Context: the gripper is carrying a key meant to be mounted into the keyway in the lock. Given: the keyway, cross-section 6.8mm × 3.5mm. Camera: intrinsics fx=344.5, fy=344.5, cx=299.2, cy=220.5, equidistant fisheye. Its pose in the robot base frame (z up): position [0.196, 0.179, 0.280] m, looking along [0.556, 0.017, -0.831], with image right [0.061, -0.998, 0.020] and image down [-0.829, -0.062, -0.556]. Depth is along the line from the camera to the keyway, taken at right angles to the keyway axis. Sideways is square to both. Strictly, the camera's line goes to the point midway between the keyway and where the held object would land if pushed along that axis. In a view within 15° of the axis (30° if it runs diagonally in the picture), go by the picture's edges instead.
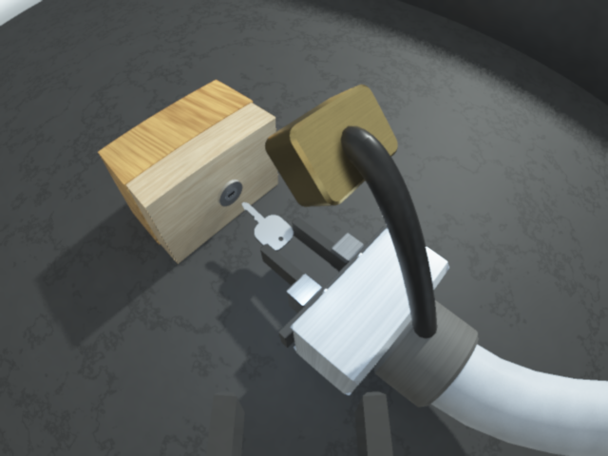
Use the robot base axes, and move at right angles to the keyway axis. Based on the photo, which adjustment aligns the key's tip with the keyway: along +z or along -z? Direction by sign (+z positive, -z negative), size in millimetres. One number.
0
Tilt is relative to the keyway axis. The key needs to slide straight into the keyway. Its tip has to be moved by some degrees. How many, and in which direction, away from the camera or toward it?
8 degrees, away from the camera.
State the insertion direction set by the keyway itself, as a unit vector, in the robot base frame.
[0.64, 0.77, 0.00]
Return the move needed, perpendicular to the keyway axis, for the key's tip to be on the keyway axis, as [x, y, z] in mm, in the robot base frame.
[0.0, 0.0, 0.2]
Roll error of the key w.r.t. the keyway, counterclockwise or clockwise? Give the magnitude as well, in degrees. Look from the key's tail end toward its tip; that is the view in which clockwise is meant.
Can't tell exactly from this view: somewhere between 35° clockwise and 20° counterclockwise. A closer look or another angle would help.
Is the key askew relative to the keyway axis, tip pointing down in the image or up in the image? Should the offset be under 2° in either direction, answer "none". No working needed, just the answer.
up
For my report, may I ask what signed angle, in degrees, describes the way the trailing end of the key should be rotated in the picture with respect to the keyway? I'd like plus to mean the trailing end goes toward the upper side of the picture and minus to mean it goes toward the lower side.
+3°
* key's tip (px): (242, 204)
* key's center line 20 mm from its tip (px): (260, 220)
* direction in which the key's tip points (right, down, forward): [-0.72, -0.65, 0.23]
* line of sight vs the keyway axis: 57°
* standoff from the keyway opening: 14 mm
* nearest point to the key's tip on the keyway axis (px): (242, 203)
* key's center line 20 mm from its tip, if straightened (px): (260, 218)
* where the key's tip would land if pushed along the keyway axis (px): (231, 194)
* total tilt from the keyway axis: 9°
